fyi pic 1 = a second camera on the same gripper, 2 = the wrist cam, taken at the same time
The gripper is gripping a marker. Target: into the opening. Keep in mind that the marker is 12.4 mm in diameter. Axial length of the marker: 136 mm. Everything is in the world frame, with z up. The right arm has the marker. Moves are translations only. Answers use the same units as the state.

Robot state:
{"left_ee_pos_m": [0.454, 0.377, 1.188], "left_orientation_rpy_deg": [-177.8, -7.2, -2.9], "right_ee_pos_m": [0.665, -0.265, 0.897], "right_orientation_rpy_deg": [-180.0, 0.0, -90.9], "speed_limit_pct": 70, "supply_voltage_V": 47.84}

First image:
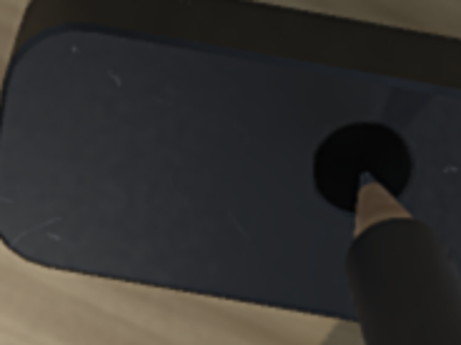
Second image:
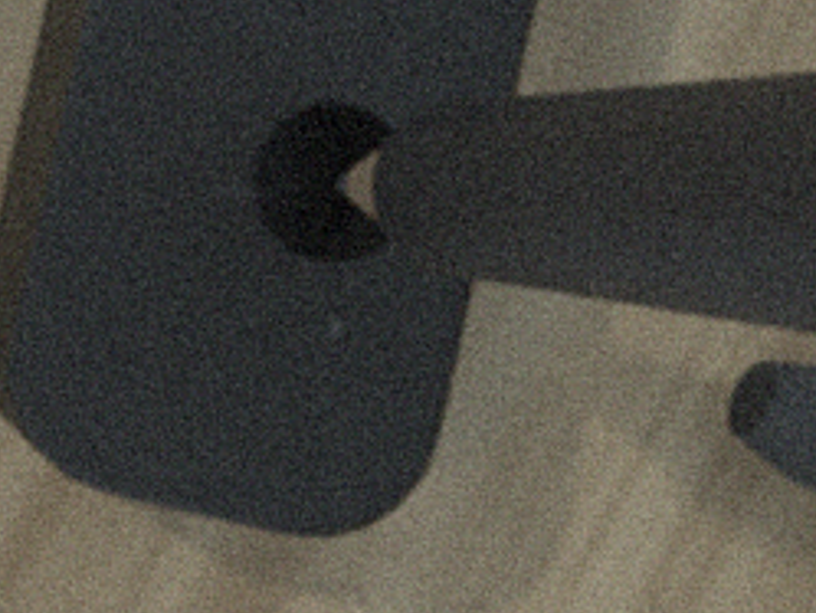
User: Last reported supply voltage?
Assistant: 47.84 V
